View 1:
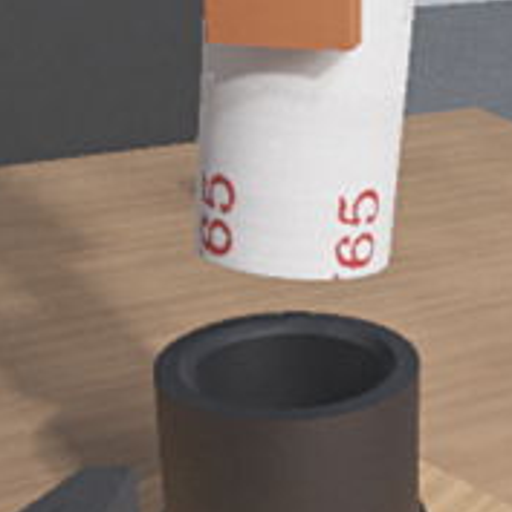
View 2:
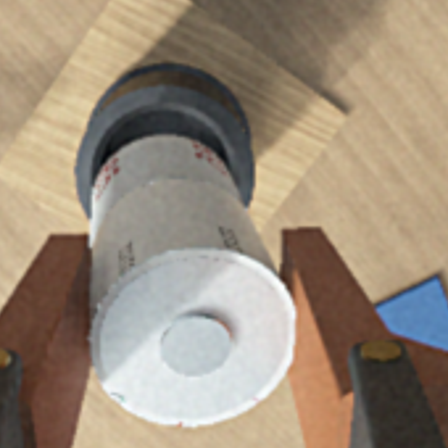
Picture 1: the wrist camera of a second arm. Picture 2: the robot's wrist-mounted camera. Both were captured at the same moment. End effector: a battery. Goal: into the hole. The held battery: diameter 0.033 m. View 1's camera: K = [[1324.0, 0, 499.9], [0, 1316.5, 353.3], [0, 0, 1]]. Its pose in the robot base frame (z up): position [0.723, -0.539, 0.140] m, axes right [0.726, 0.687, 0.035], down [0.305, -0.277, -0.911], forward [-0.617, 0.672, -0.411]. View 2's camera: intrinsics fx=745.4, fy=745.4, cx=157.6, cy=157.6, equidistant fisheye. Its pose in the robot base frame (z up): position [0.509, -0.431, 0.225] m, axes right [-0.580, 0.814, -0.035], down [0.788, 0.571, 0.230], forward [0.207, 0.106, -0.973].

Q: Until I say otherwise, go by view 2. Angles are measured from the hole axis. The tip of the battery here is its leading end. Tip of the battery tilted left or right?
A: Left

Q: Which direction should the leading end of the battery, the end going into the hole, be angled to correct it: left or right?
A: right

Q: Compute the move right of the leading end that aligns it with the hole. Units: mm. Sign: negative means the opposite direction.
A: 0

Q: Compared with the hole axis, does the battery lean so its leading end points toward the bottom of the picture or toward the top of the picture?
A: up

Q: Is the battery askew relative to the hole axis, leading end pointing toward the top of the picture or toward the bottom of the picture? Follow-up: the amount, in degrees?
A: 4 degrees up

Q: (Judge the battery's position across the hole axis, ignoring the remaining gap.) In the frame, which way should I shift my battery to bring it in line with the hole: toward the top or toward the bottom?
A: top

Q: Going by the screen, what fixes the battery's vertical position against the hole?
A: Bring it higher
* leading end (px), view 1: [291, 253]
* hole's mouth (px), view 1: [288, 361]
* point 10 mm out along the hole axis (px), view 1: [286, 309]
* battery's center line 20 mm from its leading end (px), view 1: [300, 138]
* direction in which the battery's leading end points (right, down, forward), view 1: [-0.12, 0.94, 0.32]
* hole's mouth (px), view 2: [164, 176]
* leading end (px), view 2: [163, 203]
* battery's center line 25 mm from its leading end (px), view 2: [173, 248]
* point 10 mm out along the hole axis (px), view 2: [163, 187]
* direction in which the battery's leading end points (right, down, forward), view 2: [-0.07, -0.30, 0.95]
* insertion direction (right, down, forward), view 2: [0.03, -0.23, 0.97]
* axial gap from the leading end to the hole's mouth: 20 mm
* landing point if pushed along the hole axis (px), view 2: [166, 180]
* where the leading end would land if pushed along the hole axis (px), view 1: [295, 361]

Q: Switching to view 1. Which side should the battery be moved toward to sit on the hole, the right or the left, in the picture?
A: left

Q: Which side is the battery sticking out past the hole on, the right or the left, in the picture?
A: right
